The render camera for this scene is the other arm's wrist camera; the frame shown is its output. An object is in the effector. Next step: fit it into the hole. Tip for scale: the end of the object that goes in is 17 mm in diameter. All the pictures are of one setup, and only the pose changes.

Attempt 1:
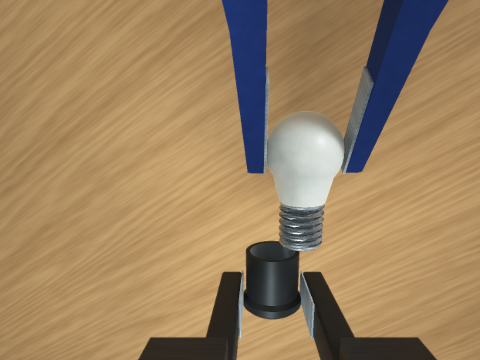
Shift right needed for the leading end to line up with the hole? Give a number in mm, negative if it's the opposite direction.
-11
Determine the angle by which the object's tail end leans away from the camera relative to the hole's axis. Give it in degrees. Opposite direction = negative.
-3
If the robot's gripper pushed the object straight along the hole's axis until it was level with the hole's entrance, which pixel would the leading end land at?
(299,250)
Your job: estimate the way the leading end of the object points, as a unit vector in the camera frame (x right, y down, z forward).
[0.01, 0.94, 0.34]
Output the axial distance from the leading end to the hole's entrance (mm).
3 mm

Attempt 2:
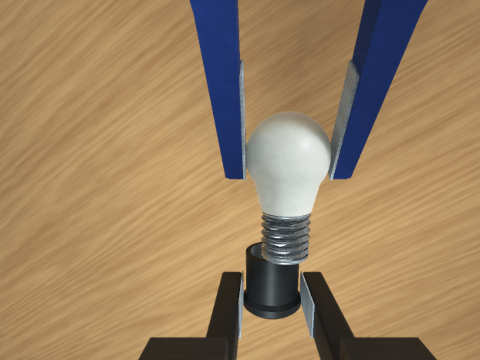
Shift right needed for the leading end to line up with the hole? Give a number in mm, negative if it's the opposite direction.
-5
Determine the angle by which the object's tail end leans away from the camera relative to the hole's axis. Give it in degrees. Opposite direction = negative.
0
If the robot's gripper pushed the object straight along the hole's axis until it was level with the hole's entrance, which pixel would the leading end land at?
(284,262)
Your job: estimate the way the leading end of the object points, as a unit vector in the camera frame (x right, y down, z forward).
[0.00, 0.96, 0.29]
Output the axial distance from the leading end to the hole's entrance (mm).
3 mm

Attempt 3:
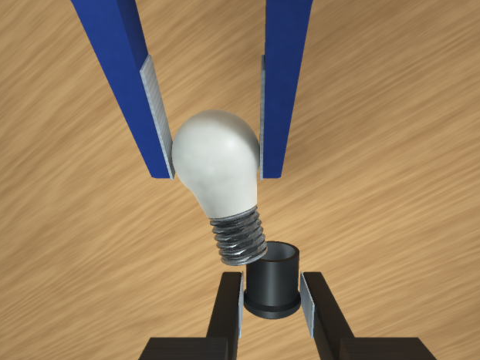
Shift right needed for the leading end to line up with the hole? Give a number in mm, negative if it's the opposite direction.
+10
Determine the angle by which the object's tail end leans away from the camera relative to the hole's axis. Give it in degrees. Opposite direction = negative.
0
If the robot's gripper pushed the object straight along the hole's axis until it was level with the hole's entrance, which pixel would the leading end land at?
(245,266)
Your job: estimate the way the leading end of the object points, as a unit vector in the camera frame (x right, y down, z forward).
[0.24, 0.93, 0.29]
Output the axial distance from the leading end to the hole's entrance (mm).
4 mm

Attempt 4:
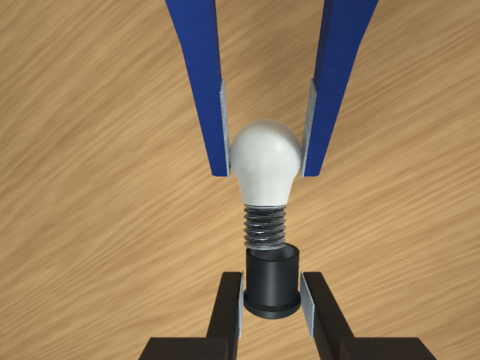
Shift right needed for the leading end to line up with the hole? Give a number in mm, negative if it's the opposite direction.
+3
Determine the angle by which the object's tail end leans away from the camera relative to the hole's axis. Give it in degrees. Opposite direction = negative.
+7
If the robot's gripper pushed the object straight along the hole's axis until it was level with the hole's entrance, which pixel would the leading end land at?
(264,247)
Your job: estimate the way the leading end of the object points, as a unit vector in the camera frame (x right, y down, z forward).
[0.00, 0.98, 0.18]
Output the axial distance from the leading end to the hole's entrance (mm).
1 mm

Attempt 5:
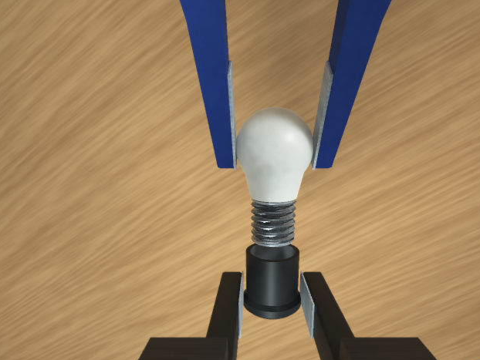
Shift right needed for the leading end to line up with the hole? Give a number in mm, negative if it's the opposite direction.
0
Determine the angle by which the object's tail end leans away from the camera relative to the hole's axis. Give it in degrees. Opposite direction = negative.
0
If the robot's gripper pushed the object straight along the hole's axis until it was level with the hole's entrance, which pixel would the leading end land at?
(272,250)
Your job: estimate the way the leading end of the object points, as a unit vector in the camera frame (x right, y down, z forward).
[0.00, 0.96, 0.29]
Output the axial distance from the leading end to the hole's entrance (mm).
5 mm

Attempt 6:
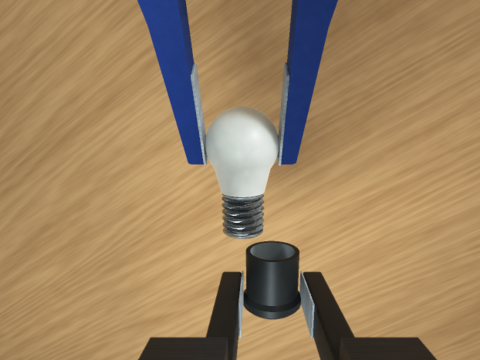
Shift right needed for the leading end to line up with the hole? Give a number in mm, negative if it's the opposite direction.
+12
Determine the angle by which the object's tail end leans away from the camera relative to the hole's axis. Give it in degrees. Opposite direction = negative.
-3
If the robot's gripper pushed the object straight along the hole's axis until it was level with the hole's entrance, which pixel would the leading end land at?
(243,243)
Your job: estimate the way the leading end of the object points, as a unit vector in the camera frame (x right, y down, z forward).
[0.00, 0.94, 0.34]
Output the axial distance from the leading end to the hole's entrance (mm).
5 mm

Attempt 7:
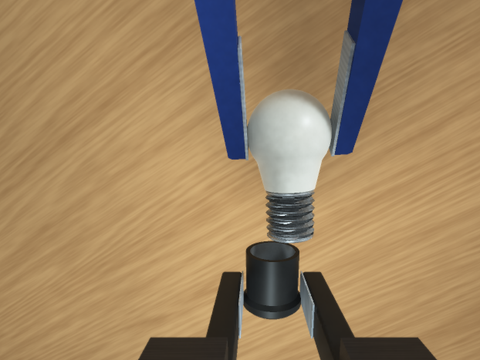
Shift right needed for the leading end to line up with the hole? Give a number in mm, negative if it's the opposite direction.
-6
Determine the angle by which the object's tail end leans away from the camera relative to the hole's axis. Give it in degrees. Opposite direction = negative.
+2
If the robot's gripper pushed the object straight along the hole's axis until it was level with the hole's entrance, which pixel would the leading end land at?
(289,260)
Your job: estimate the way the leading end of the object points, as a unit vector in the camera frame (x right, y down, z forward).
[0.04, 0.96, 0.26]
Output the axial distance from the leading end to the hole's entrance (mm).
9 mm

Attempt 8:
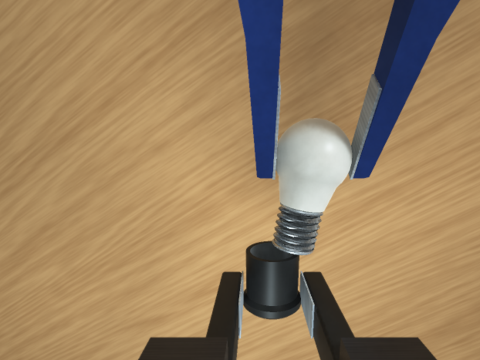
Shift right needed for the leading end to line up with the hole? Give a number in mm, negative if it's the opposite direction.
-8
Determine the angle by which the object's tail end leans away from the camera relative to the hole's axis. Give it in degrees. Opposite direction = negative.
+1
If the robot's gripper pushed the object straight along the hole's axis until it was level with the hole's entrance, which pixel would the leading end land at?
(292,250)
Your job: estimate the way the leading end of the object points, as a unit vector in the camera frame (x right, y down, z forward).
[-0.17, 0.94, 0.28]
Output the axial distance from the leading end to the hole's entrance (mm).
1 mm
